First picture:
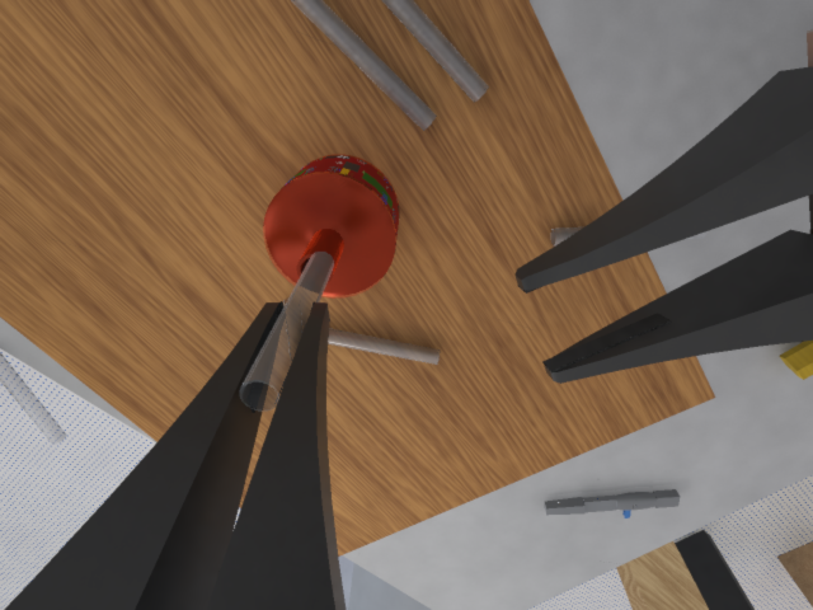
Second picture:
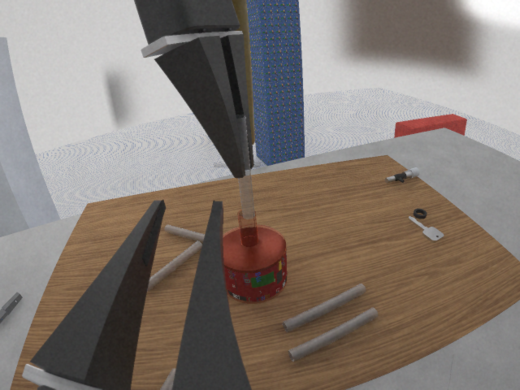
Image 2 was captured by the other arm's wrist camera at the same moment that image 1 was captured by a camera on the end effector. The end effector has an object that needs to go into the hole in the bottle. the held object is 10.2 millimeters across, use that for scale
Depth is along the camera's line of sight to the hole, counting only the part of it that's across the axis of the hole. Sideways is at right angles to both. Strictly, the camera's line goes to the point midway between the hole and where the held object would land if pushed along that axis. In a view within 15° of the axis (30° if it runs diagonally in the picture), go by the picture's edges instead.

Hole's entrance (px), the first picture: [314, 270]
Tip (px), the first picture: [321, 262]
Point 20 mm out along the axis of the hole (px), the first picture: [304, 292]
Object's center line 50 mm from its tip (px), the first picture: [292, 326]
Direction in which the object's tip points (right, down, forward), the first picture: [0.02, -0.46, 0.89]
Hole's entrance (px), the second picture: [246, 213]
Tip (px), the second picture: [248, 215]
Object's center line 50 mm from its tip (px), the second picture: [242, 160]
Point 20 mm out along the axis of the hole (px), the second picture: [244, 192]
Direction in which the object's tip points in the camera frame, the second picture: [0.07, 0.86, 0.50]
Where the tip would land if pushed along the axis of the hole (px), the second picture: [248, 215]
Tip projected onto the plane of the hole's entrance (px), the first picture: [322, 262]
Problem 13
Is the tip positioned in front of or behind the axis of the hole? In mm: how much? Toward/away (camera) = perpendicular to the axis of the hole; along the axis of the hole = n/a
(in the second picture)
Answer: In front, 4.7 mm
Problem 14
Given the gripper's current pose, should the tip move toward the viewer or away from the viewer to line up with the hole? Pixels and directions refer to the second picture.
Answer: Away
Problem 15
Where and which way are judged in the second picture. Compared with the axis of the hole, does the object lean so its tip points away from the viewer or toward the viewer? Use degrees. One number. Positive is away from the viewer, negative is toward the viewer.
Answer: 0
